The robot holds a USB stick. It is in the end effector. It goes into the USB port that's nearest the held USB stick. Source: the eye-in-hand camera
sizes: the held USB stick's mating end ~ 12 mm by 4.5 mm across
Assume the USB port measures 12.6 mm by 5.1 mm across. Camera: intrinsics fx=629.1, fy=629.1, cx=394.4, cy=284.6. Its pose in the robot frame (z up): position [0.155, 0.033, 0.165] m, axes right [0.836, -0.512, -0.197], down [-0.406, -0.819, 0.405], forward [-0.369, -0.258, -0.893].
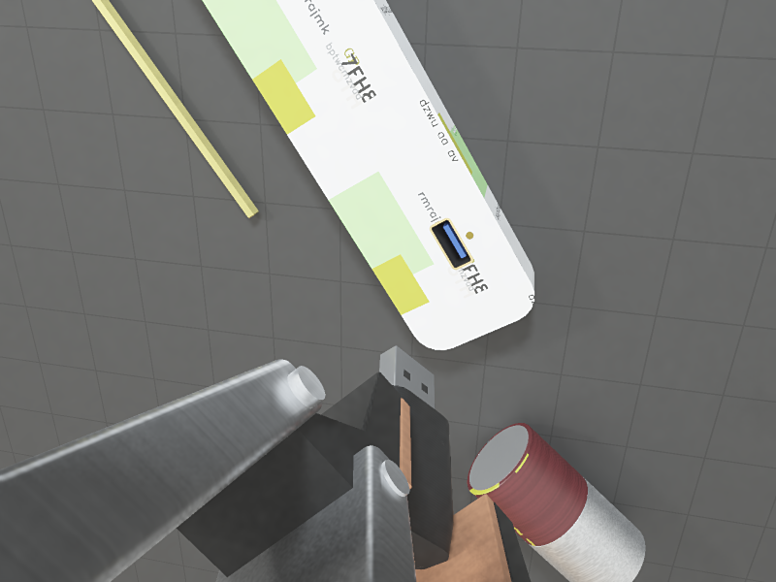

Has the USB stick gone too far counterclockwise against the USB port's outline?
Yes
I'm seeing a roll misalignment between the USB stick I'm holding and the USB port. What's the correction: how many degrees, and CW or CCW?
8° CW
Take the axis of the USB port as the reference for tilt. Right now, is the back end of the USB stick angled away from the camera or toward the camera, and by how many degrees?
Away from the camera, 14 degrees
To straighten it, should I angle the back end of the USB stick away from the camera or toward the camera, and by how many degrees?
Toward the camera, 14 degrees
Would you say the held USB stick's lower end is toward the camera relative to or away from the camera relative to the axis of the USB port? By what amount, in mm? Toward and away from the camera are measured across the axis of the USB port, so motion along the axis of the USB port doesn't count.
away, 11 mm
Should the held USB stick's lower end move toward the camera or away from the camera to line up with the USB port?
toward
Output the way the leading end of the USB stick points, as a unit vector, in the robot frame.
[0.02, 0.34, -0.94]
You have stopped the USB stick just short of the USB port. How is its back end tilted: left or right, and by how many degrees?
Right, 14°
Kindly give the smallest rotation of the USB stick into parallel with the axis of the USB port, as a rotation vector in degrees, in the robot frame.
[-20, 1, 0]
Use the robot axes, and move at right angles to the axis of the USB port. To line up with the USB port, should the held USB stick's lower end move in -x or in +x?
+x
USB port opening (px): [451, 244]
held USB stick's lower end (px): [407, 364]
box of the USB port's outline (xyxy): [430, 218, 472, 268]
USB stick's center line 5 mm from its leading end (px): [407, 383]
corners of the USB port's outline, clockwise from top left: [430, 227], [447, 218], [472, 260], [454, 268]
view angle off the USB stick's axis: 49 degrees
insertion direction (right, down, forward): [0.20, -0.40, 0.89]
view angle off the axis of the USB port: 21 degrees
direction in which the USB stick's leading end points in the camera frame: [0.03, -0.66, 0.75]
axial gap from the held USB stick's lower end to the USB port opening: 43 mm
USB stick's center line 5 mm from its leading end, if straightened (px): [403, 377]
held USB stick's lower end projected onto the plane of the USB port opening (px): [436, 281]
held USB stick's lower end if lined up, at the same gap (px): [426, 319]
